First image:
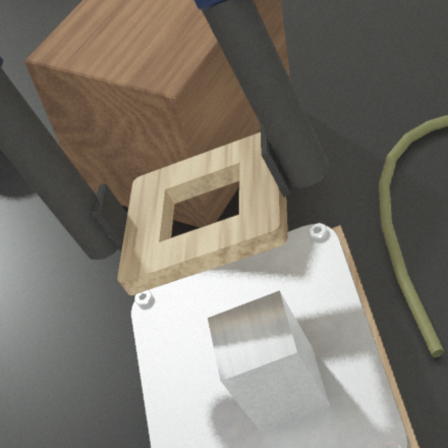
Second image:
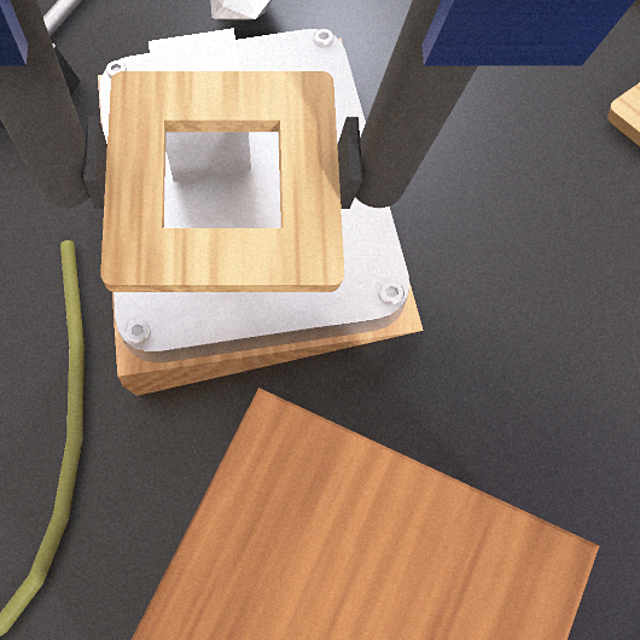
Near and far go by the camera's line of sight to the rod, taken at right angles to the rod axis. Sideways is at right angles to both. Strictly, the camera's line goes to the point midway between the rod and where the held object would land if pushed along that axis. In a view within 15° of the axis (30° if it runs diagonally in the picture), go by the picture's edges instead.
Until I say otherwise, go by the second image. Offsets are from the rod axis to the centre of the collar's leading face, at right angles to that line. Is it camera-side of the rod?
Yes.
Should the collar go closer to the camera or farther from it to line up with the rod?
Farther
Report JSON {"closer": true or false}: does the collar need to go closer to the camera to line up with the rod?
{"closer": false}
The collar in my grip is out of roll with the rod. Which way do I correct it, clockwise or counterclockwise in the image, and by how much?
Counterclockwise, by 8°.
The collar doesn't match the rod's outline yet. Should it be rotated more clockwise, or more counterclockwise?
It should be rotated more counterclockwise.
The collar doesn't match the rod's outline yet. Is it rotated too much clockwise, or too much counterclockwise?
It's rotated too much clockwise.
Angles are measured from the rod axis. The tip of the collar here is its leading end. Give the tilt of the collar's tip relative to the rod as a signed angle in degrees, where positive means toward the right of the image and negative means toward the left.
-3°
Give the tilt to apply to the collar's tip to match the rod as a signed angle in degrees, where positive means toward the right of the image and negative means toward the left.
+3°
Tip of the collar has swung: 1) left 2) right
1
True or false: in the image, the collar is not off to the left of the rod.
True
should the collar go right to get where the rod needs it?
no
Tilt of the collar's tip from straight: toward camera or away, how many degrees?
Away, 11°
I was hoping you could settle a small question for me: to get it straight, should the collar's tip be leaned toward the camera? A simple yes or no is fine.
Yes
